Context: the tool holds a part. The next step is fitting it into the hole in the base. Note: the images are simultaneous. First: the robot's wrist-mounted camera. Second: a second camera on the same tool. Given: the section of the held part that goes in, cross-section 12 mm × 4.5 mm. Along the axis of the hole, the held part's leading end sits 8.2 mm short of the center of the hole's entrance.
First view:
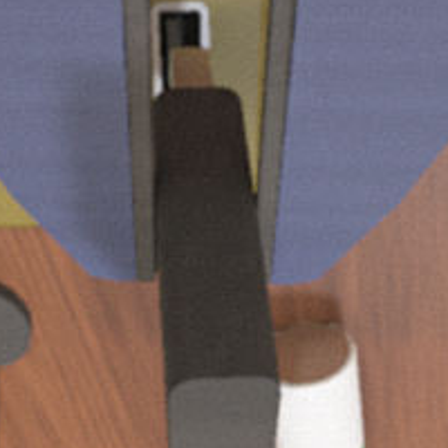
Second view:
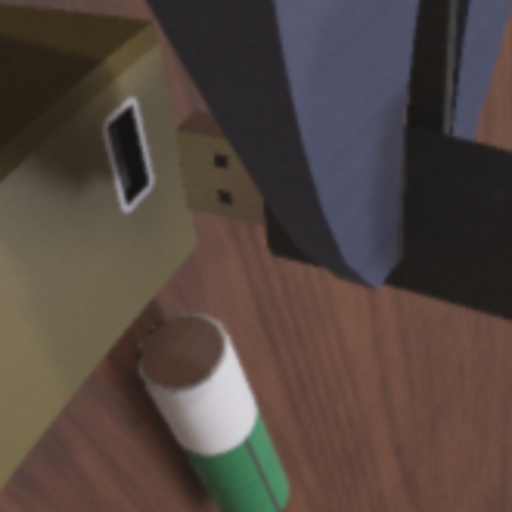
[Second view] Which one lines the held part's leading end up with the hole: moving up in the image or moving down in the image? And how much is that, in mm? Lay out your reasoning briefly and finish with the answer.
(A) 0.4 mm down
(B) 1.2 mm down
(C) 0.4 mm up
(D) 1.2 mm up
Tip at [189, 159], hole at [129, 156]
Gap along the axis ≈ 8.2 mm
Pushed straight in, it lands at [134, 147]
Its miss has a component of 9.5 px up in the image
Scale that way ≈ 8.08 px/mm
Offset = 9.5 / 8.08 = 1.2 mm
Answer: B
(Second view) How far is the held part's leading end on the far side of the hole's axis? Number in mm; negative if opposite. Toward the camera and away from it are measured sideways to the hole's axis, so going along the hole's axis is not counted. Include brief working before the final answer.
The second view: tip at [189, 159], hole at [129, 156]
The first view: tip at [189, 97], hole at [181, 63]
Let g be the gap along the axis, d the offset away from the second view's camera, and s the offset downward in the second view
s ≈ -1.2 mm
In the second view it looks 7.1 mm out along the axis: 0.82 g + 0.57 d = 7.1
In the first view it looks 1.2 mm across the axis (right is positive): 0.79 d - 0.61 s = 1.2
Solving: g = 8.2 mm, d = 0.6 mm
Answer: +0.6
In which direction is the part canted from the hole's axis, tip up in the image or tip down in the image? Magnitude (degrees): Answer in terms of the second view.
2 deg down
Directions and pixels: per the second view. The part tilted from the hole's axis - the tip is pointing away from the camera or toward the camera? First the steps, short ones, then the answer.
If it were straight, the part would be seen about 59° from end-on
It's seen about 63° from end-on
Its rear end leans 63 - 59 = 4° away from the camera, so its tip points toward the camera
Answer: Toward
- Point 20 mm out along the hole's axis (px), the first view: [176, 160]
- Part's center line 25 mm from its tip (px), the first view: [203, 237]
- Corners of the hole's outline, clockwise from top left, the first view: [157, 9], [201, 9], [203, 113], [162, 113]
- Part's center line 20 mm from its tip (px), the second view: [345, 194]
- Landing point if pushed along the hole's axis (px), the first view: [191, 59]
